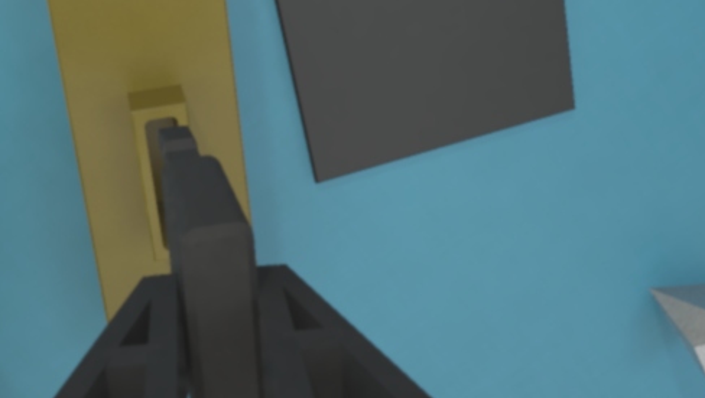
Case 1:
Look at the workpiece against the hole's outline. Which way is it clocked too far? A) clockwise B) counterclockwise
A

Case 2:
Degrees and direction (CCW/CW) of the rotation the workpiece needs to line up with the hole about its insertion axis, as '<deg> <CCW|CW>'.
3 CCW

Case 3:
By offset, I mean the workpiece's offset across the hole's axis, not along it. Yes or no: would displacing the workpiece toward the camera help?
No

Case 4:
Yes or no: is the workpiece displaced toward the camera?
Yes

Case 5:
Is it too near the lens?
Yes

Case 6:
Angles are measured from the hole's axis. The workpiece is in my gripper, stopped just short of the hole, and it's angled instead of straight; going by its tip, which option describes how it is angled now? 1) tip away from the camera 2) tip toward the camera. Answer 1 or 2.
1

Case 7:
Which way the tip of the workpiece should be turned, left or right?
It should be turned to the right.

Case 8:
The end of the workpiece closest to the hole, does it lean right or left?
It leans left.

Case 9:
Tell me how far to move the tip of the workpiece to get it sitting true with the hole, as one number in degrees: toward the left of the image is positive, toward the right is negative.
-2°
